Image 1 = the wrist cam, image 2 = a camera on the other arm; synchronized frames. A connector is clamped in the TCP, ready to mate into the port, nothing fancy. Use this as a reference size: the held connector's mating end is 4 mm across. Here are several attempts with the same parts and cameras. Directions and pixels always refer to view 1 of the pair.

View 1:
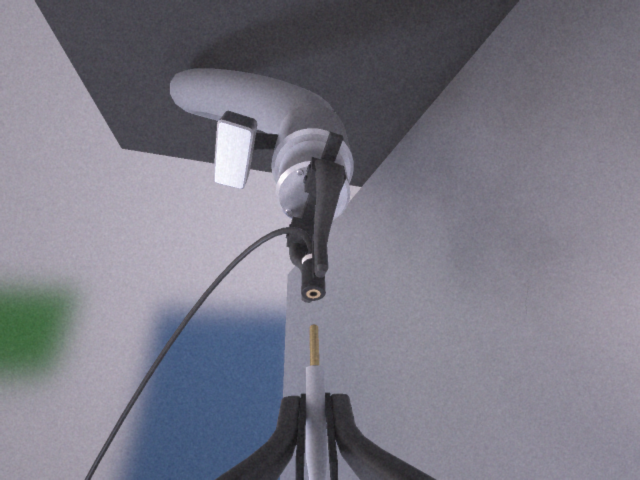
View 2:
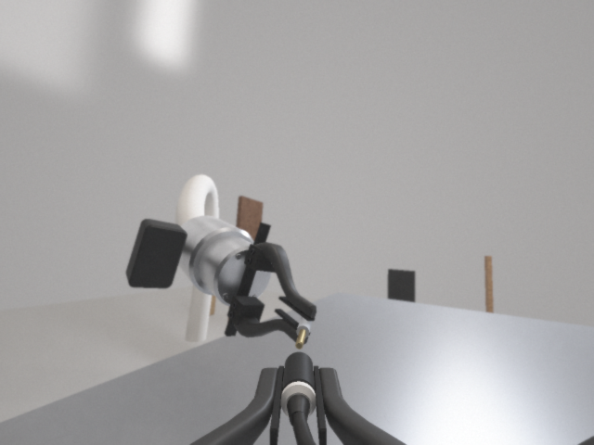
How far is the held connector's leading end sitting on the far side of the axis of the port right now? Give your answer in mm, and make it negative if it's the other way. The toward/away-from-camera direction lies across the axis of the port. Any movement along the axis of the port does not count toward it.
0.1

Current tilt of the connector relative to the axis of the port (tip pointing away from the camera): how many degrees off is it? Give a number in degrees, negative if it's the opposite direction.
-7.5

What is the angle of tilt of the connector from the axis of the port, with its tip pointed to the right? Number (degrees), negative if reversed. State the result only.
-0.7
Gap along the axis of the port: 17.4 mm

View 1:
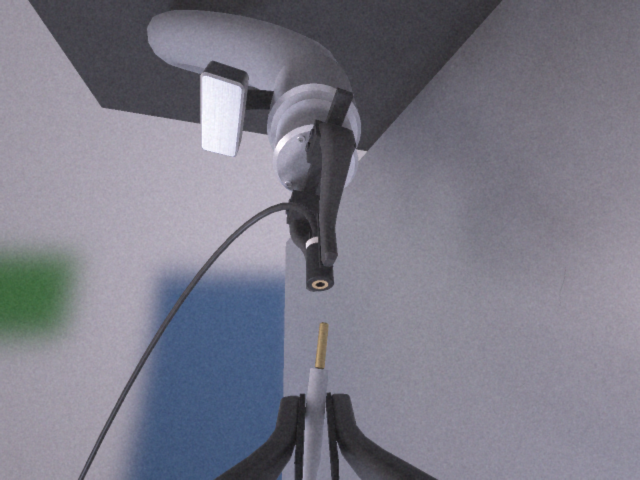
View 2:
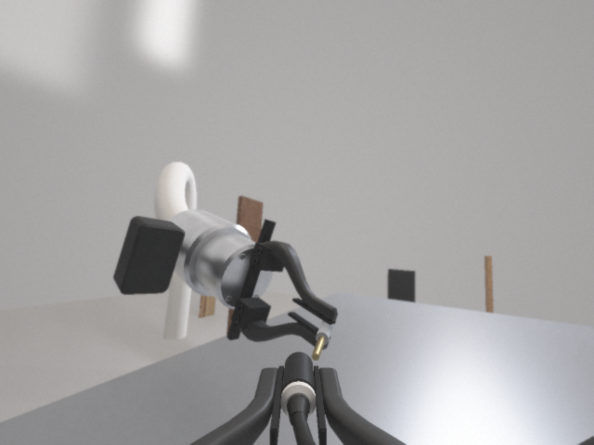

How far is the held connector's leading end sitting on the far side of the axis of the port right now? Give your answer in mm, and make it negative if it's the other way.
8.9

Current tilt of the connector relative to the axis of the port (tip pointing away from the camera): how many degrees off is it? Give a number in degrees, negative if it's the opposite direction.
-13.9

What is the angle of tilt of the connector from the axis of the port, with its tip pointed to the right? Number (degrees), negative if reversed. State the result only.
9.0
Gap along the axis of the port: 13.7 mm
